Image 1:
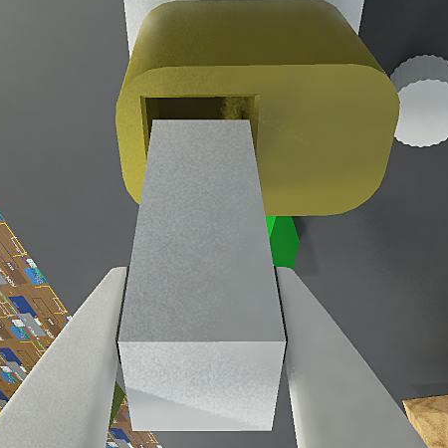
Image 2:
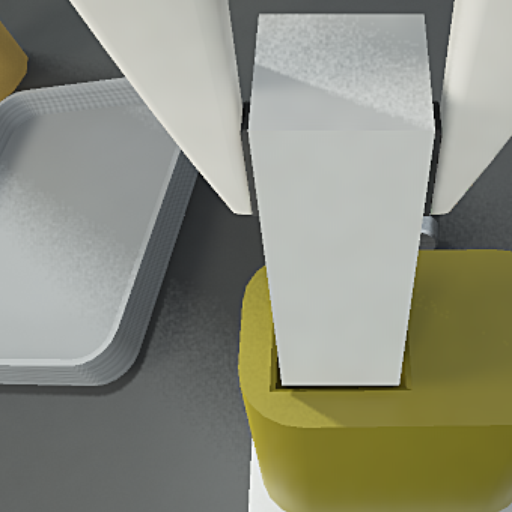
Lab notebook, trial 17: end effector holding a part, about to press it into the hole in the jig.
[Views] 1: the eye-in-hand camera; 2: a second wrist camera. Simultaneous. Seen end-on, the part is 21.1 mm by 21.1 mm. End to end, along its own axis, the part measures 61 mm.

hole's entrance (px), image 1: (200, 147)
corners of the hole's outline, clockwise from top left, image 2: (279, 280), (399, 278), (406, 385), (275, 387)
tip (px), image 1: (201, 161)
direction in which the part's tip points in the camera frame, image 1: [0.00, -0.63, 0.77]
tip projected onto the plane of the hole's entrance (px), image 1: (201, 156)
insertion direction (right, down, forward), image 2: [0.00, 0.54, 0.84]
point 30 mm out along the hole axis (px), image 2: (340, 231)
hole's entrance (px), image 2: (340, 330)
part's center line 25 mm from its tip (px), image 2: (340, 253)

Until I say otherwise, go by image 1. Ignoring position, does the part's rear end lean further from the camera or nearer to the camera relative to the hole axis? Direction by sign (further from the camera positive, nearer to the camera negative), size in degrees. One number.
0
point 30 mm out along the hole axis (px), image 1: (200, 227)
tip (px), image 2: (340, 335)
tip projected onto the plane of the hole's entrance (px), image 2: (340, 341)

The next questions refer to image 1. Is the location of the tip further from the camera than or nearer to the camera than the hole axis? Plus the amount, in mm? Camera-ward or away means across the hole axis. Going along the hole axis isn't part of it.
2.4 mm further

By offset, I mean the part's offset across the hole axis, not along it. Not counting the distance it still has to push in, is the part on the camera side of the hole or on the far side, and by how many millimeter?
On the far side, 2.4 mm.
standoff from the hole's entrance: 2.2 mm
